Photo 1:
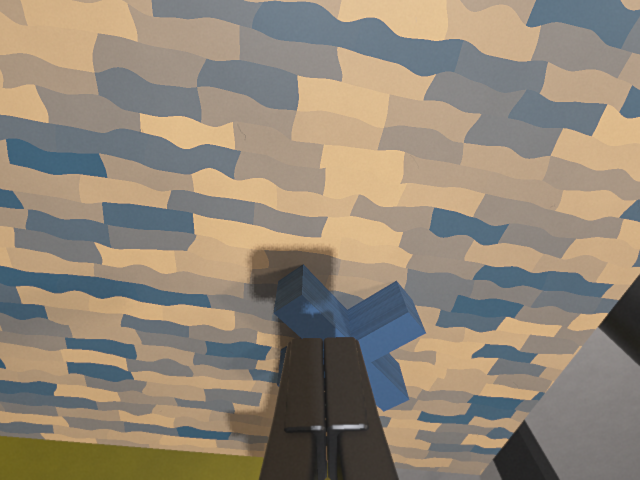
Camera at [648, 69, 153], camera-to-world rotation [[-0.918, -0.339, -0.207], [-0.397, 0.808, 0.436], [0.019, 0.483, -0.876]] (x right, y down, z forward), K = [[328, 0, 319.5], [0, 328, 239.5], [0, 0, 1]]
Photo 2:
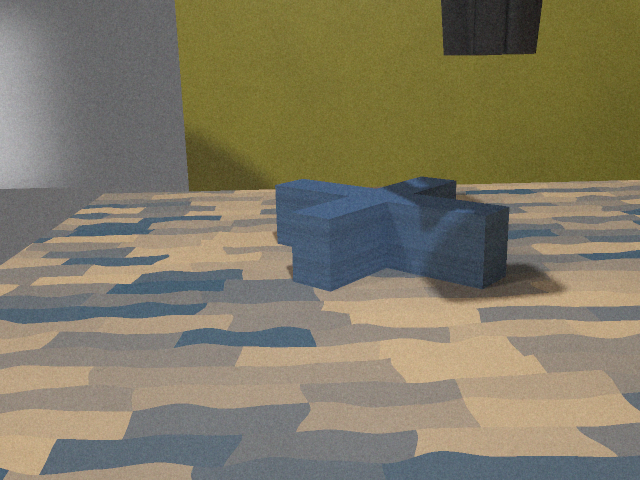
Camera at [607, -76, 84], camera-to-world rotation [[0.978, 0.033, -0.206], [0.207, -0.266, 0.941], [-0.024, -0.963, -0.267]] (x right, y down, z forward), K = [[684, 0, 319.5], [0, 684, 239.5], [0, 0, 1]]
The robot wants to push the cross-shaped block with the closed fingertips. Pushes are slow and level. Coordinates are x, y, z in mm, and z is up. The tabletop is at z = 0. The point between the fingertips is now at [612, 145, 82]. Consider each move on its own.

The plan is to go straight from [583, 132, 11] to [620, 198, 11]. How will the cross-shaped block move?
It slides, and turns counterclockwise by about 40° (seen from above).

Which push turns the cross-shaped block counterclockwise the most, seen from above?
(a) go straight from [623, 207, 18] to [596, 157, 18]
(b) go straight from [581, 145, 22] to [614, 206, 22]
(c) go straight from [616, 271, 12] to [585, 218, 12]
(b)

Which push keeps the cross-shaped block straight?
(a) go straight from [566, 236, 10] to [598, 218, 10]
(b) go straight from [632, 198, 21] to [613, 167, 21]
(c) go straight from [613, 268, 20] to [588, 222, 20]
(c)

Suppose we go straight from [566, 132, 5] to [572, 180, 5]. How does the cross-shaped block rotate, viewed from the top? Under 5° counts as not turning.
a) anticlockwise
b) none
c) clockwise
c
